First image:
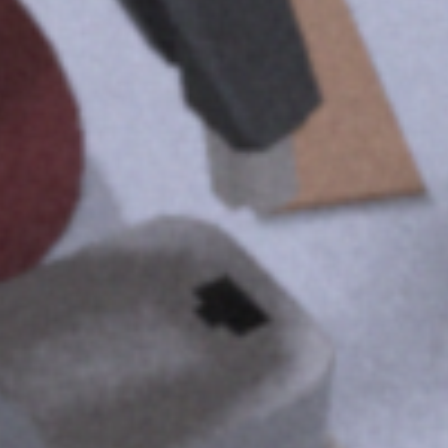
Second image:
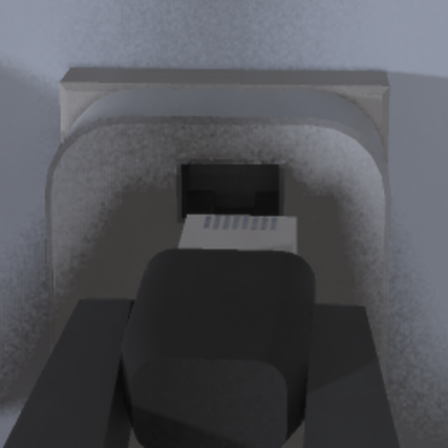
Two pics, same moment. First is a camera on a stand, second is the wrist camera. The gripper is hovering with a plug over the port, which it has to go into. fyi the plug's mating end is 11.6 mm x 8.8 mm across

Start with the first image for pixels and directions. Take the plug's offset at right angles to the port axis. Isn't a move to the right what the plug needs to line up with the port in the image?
No
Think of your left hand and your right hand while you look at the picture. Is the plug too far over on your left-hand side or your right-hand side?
It's too far over on the right-hand side.
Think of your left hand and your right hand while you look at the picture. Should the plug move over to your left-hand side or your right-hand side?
It should move over to the left-hand side.
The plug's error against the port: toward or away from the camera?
Toward
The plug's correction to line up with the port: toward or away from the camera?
Away
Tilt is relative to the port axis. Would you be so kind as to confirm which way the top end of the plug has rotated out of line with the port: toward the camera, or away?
Toward
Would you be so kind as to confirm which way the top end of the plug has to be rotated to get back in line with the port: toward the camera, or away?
Away
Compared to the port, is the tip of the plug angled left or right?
Right.
